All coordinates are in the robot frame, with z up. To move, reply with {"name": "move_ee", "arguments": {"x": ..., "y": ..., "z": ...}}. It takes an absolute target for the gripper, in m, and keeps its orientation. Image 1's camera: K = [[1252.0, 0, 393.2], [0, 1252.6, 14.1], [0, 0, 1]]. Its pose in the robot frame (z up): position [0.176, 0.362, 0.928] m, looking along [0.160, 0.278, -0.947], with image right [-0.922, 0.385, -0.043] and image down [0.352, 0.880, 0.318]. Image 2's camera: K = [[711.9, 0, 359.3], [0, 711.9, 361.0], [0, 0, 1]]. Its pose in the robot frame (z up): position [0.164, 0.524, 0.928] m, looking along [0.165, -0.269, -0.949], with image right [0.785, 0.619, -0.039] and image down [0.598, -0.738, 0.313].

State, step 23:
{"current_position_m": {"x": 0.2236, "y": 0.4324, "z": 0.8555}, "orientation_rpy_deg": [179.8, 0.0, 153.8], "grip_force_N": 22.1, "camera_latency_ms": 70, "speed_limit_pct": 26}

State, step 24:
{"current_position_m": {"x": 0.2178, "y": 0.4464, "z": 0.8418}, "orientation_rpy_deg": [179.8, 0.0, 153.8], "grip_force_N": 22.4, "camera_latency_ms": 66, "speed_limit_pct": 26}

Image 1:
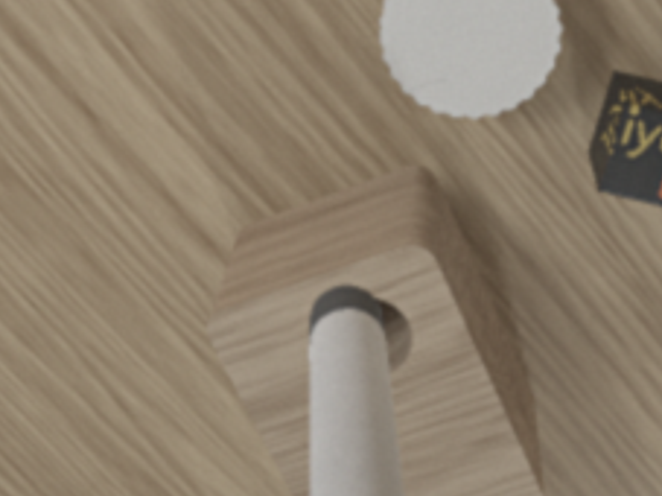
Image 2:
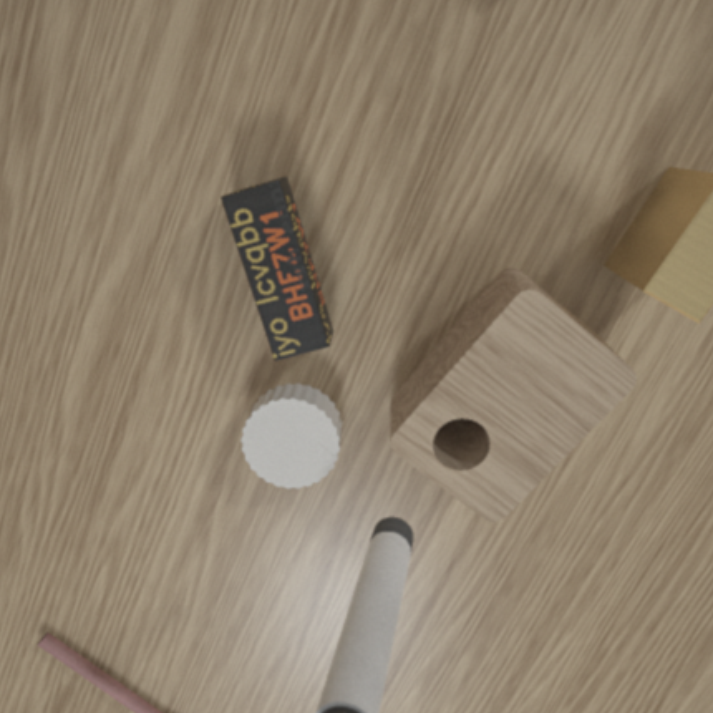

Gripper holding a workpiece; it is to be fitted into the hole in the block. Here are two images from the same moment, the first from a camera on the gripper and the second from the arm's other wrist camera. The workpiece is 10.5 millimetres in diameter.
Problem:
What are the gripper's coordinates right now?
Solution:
{"x": 0.2178, "y": 0.4464, "z": 0.8418}

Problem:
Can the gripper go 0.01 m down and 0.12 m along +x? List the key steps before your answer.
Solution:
Now at {"x": 0.2178, "y": 0.4464, "z": 0.8418}
Move by {"x": 0.1200, "y": 0.0000, "z": -0.0100}
x: 0.2178 + 0.1200 = 0.3378
y: 0.4464 + 0.0000 = 0.4464
z: 0.8418 - 0.0100 = 0.8318
Final answer: {"name": "move_ee", "arguments": {"x": 0.3378, "y": 0.4464, "z": 0.8318}}

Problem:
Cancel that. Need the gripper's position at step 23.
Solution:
{"x": 0.2236, "y": 0.4324, "z": 0.8555}

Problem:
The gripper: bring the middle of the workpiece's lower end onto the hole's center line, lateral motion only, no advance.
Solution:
{"name": "move_ee", "arguments": {"x": 0.2258, "y": 0.4676, "z": 0.8418}}
